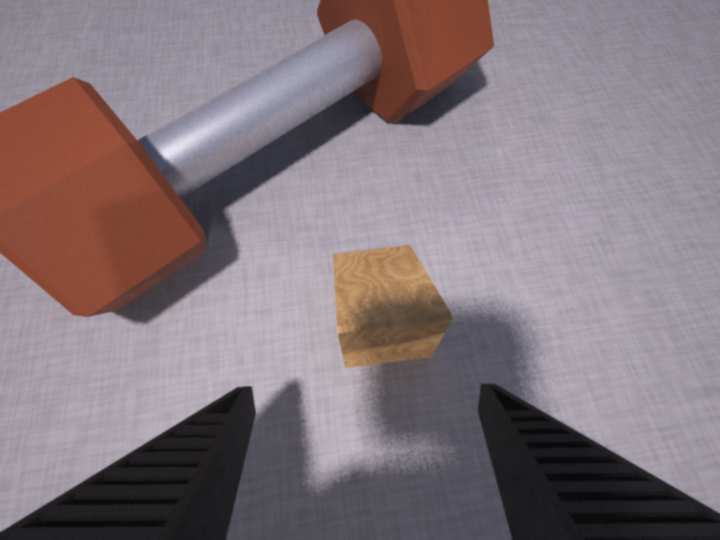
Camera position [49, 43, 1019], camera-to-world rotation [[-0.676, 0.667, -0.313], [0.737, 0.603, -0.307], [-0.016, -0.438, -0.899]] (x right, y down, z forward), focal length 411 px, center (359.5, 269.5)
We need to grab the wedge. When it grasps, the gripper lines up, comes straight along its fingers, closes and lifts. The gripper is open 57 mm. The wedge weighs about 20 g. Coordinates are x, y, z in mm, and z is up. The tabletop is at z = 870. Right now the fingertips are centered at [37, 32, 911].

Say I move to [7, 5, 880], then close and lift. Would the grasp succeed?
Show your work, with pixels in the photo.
Open fingertips: [288, 298] and [445, 296]
Their height above the table: 10 mm
Way in: clear.
The fingers overlap it by 33 mm from their tips.
Width at the pads: 31 mm
Once gripped, the pads press on it head-on.
Weight: about 20 g
Center of mass: [383, 306]
The pads can hold that.
Answer: Yes

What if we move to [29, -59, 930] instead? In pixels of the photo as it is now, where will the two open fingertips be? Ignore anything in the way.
[50, 146] and [248, 143]
